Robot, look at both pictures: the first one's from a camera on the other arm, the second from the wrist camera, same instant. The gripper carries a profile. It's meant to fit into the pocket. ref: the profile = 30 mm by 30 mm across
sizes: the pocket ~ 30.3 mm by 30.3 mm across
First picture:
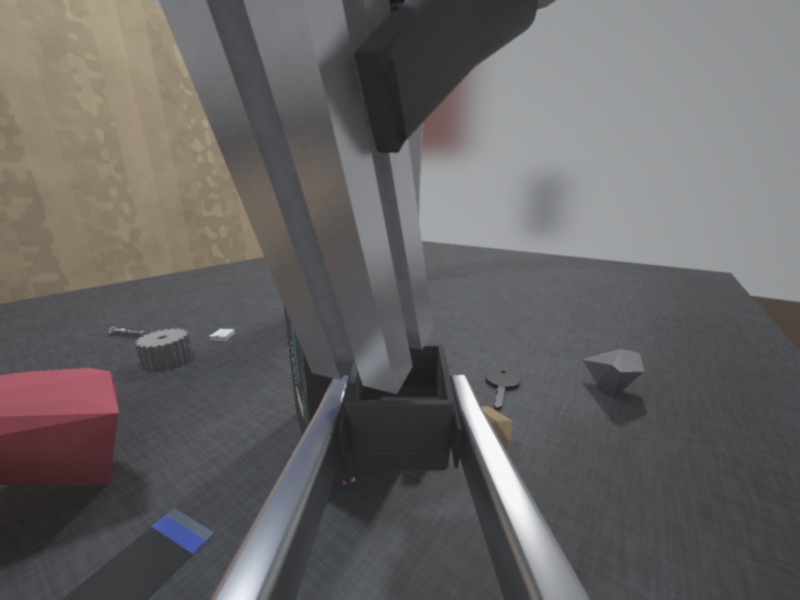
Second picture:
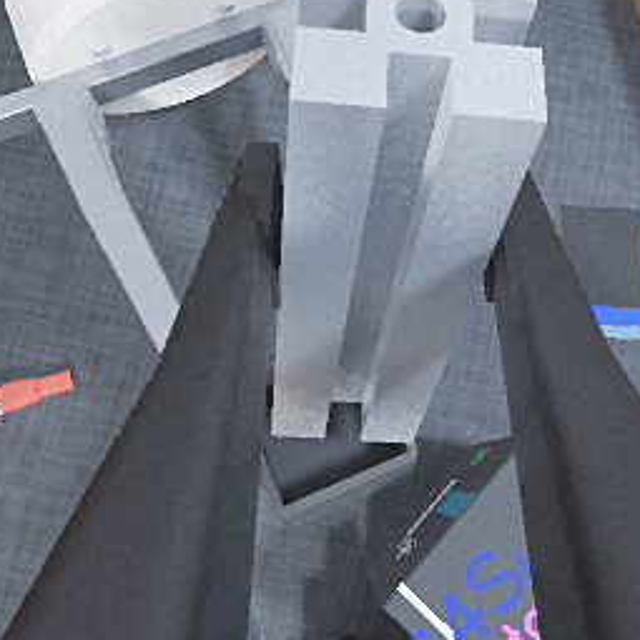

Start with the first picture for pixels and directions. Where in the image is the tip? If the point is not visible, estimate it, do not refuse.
(375, 349)
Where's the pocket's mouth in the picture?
(400, 369)
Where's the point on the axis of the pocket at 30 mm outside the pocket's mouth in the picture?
(400, 293)
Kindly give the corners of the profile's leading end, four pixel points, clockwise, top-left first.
(359, 317), (433, 328), (396, 393), (312, 372)
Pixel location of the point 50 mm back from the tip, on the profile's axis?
(335, 198)
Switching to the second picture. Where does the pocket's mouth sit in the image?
(321, 415)
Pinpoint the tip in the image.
(345, 373)
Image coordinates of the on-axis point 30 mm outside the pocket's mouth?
(313, 388)
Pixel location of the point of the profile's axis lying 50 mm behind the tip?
(367, 268)
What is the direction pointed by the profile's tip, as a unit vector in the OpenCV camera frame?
[-0.11, 0.54, 0.84]
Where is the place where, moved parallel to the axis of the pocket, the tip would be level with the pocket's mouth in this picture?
(346, 384)
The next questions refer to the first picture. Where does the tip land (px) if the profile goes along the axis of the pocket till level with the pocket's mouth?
(376, 377)
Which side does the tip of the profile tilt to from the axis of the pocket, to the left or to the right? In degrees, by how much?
Right, 9 degrees
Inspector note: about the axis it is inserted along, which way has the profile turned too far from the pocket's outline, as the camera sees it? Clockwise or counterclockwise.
clockwise
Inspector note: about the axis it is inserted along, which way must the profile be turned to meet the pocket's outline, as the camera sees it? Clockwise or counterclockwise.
counterclockwise
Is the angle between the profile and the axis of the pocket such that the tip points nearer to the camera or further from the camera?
Further
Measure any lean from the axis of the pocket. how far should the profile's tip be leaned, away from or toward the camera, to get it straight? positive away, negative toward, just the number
-6°
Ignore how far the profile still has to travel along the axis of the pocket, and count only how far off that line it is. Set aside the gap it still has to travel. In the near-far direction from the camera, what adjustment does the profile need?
Move it farther from the camera.
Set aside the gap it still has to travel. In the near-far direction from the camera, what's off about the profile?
It's too near the camera.
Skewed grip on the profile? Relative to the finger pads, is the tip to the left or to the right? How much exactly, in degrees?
Right, 7 degrees
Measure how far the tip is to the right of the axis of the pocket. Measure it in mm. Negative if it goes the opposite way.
-8
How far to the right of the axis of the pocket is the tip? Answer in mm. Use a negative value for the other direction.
-8
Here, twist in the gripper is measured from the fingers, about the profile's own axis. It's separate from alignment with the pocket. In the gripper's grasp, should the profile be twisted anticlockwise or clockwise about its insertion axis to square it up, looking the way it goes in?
Anticlockwise
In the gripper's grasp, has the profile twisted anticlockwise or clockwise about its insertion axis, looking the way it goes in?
Clockwise
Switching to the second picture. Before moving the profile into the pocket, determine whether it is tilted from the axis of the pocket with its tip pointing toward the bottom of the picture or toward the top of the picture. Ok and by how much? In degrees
Down, 9 degrees
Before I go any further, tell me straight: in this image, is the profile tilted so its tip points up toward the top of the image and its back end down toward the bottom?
No
